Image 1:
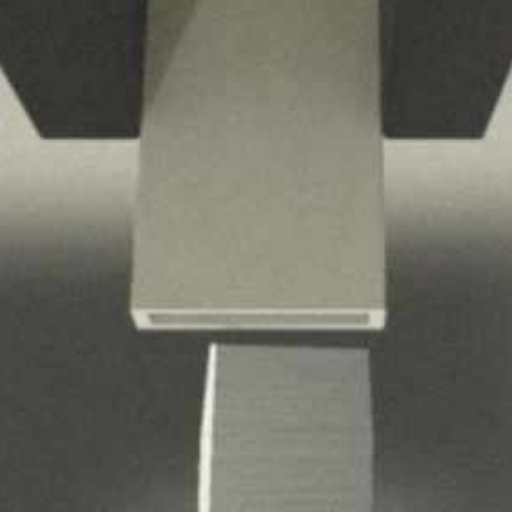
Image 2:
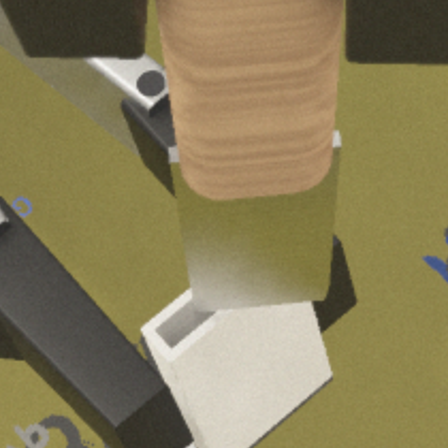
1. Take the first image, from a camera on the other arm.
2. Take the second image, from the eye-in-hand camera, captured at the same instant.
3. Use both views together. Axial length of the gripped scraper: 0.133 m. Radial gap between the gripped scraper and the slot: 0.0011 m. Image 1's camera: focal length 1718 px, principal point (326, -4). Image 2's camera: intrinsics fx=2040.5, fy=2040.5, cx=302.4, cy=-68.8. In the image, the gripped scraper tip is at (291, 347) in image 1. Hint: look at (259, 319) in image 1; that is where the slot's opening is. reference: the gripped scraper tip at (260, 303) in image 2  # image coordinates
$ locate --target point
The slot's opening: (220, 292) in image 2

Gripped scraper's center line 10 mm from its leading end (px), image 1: (288, 457)
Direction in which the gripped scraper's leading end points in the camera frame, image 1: [0.02, -0.98, 0.22]
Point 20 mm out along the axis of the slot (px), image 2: (195, 226)
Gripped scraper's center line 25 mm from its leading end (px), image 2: (259, 254)
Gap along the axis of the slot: 1.1 mm
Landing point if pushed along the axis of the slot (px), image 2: (262, 306)
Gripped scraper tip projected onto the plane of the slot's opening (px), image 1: (291, 335)
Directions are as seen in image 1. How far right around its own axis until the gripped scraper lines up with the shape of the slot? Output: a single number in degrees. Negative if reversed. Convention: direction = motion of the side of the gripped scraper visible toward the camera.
-35
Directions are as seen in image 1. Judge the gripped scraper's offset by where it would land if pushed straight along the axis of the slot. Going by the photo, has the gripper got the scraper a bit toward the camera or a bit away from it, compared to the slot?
A bit away from the camera, 5.5 mm.
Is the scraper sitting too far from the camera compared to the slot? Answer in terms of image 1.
Yes
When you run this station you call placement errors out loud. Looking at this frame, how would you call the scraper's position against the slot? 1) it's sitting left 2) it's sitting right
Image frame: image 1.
2
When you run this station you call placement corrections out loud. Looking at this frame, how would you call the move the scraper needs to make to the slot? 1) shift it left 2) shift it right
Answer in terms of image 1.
1
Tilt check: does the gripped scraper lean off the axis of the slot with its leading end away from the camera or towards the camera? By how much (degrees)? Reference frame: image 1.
13° towards
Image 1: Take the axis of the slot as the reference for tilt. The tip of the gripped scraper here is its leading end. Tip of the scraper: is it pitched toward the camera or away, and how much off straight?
Toward, 13°
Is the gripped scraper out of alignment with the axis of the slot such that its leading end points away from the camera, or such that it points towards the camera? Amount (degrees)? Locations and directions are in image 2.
13° away
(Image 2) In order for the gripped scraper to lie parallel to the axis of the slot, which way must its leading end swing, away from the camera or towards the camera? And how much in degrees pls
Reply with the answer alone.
13° towards
